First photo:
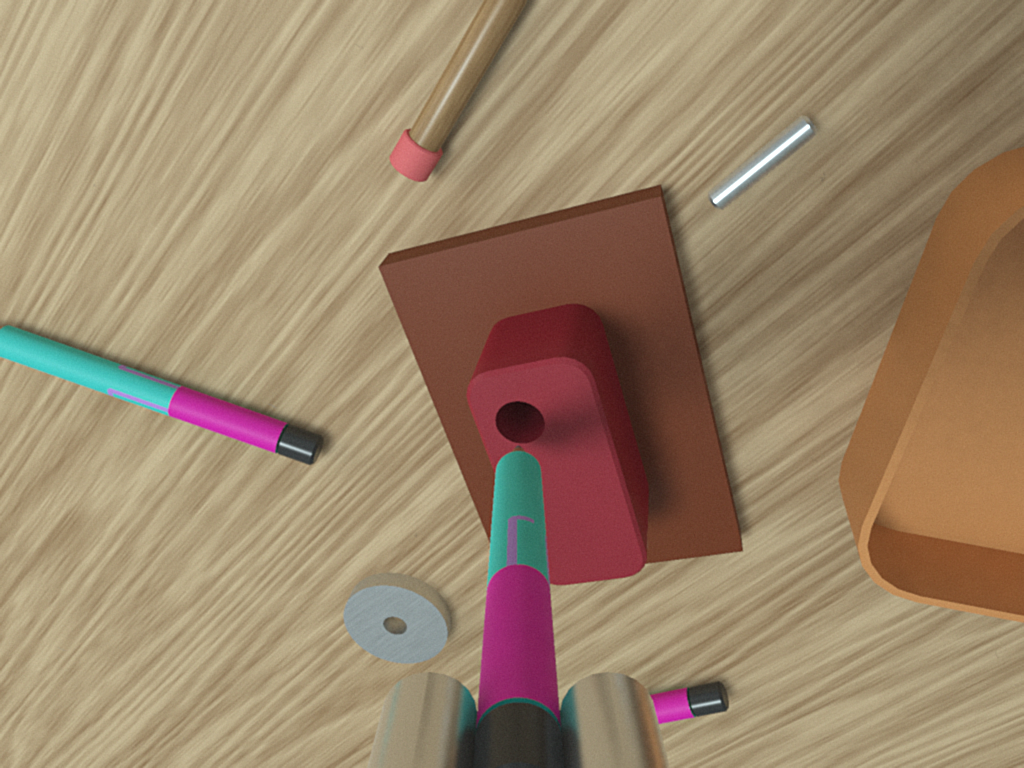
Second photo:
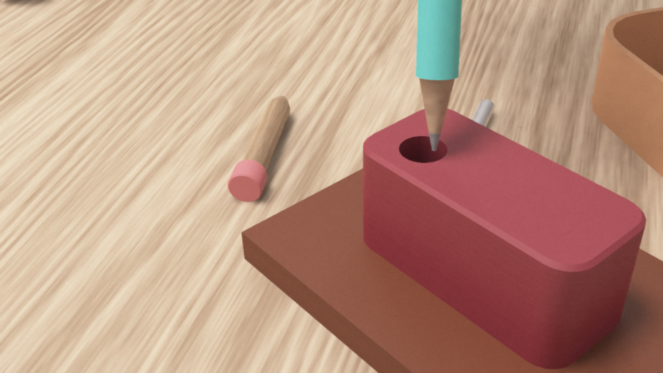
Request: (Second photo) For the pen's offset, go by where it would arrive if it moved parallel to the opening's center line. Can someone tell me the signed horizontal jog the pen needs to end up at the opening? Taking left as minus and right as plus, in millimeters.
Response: -2.9 mm
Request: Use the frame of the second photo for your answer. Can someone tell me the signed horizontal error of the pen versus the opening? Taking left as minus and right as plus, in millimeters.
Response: +2.9 mm
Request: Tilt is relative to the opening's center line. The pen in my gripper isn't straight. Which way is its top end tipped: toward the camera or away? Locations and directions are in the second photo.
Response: Away from the camera.
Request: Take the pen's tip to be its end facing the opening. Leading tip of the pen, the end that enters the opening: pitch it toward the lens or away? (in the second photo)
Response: Away
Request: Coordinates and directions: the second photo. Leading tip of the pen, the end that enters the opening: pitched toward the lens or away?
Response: Toward the lens
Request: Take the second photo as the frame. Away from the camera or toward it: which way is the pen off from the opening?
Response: toward
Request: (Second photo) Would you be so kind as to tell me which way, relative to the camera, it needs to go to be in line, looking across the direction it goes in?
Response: Away from the camera
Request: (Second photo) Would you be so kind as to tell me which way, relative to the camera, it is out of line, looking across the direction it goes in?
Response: Toward the camera
